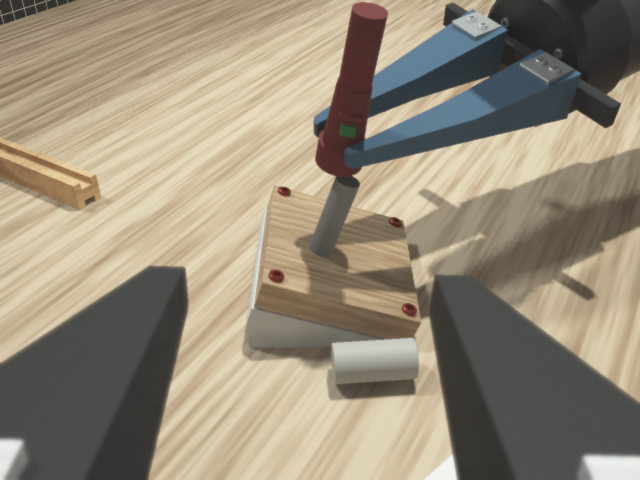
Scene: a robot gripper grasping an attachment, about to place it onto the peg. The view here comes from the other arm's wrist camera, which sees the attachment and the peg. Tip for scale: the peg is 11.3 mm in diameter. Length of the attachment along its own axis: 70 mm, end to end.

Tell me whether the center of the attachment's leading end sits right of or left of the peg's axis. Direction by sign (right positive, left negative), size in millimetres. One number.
-6.7
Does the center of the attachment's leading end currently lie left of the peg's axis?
Yes
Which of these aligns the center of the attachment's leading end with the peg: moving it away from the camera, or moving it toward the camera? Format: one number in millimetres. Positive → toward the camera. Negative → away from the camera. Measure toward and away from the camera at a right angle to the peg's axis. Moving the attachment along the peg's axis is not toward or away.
4.5
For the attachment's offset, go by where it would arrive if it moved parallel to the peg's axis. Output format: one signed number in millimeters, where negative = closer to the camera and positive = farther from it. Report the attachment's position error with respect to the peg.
4.5
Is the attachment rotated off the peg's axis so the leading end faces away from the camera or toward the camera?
Away
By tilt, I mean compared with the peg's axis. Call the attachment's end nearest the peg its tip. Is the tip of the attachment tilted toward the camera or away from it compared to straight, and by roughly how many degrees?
Away from the camera, 11°
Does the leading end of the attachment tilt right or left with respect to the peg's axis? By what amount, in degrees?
Right, 7°
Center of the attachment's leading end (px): [338, 162]
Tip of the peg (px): [348, 180]
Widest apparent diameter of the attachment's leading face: 48 px
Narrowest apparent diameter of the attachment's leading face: 29 px
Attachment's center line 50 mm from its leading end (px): [360, 59]
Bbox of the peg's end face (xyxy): [335, 173, 360, 187]
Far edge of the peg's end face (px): [350, 174]
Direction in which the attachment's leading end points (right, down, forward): [-0.14, 0.71, 0.69]
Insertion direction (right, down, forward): [-0.31, 0.78, 0.55]
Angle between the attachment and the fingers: 81°
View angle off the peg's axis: 62°
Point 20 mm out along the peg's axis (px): [363, 140]
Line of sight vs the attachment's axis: 53°
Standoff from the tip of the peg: 4.4 mm
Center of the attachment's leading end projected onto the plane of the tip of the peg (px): [335, 170]
